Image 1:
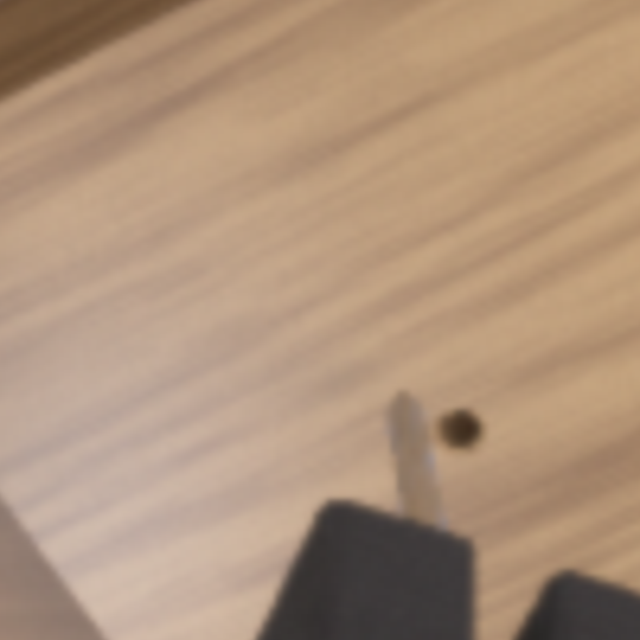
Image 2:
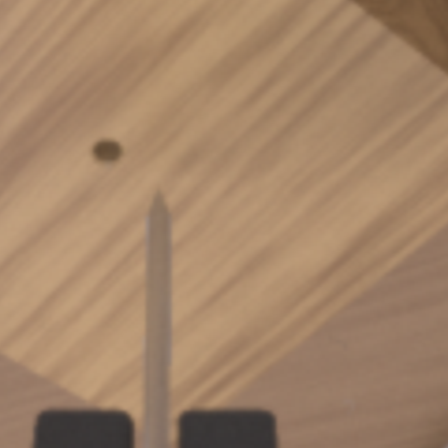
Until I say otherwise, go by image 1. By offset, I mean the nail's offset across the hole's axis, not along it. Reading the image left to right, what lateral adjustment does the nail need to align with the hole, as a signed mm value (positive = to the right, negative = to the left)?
+4.2 mm
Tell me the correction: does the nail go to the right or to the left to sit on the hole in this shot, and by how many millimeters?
To the right, 4.2 millimeters
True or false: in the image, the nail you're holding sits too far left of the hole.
True
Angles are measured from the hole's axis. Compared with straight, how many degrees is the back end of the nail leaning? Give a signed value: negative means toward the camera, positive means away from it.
-7°
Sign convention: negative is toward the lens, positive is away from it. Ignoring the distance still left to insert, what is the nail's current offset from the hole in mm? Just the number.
-5.3
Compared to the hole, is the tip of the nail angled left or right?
Left.
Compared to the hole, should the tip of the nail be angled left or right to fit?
Right.
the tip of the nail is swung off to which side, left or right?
left
